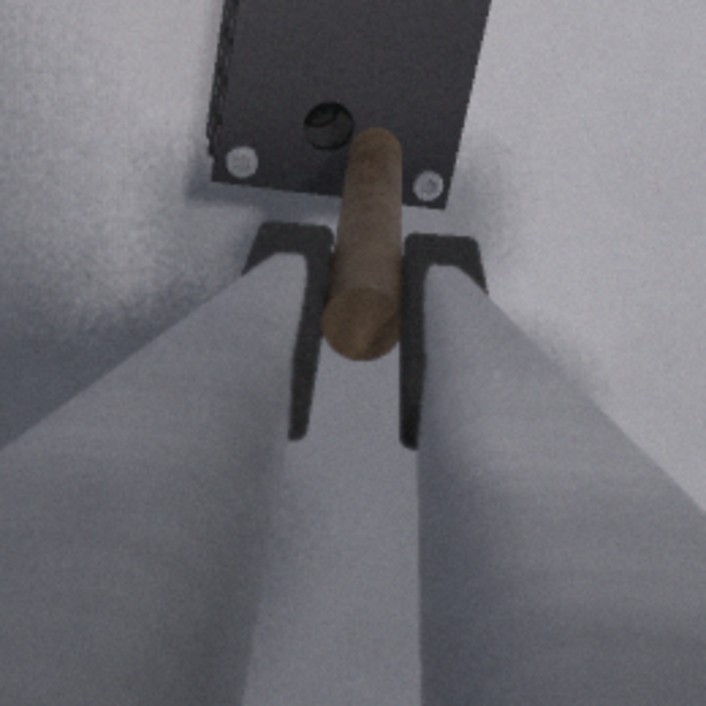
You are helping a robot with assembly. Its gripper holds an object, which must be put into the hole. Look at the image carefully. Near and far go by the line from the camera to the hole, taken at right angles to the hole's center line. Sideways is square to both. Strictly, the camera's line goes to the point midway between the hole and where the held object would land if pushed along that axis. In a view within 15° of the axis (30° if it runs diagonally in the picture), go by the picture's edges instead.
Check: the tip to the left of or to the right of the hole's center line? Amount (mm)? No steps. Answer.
right, 5 mm
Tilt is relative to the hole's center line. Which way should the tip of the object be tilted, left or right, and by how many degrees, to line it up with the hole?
Left, 9 degrees
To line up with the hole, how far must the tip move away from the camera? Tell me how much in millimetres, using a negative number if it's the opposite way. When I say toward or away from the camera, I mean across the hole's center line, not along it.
-5
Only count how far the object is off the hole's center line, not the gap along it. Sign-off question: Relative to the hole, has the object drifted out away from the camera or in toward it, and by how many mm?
Out away from the camera, 5 mm
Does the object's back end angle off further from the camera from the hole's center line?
no
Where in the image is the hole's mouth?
(329, 126)
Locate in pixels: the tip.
(375, 152)
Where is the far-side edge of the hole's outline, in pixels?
(341, 147)
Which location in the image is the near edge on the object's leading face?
(363, 130)
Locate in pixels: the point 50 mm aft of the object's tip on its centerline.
(368, 240)
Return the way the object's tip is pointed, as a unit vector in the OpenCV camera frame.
[0.00, -0.34, 0.94]
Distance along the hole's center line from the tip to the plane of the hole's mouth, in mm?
14 mm
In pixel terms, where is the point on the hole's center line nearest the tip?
(339, 146)
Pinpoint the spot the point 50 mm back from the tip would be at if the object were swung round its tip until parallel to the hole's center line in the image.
(434, 246)
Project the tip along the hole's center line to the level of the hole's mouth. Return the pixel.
(363, 133)
